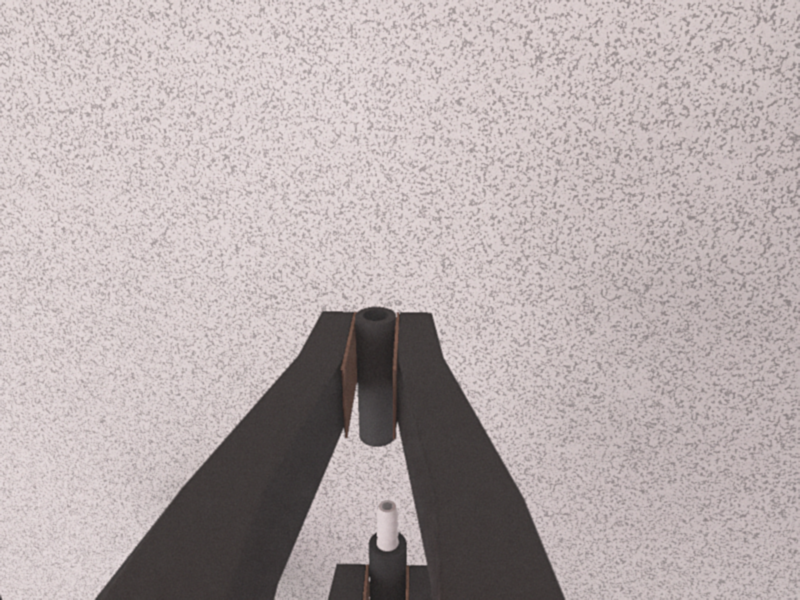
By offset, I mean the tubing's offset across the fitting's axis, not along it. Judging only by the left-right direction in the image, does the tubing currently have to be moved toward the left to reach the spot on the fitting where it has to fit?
No
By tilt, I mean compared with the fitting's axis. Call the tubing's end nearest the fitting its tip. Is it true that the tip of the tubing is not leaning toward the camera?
Yes
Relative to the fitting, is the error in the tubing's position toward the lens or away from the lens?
Away from the lens
